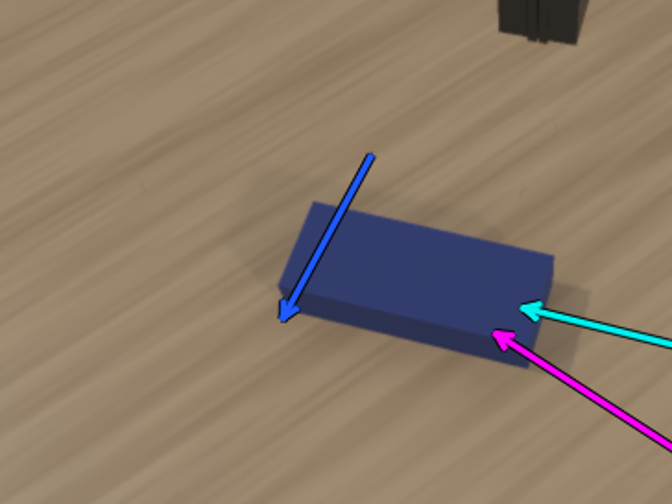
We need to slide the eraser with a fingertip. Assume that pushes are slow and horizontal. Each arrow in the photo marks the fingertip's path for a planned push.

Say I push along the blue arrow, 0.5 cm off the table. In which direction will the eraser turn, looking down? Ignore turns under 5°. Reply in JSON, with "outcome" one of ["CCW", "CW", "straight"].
{"outcome": "CCW"}
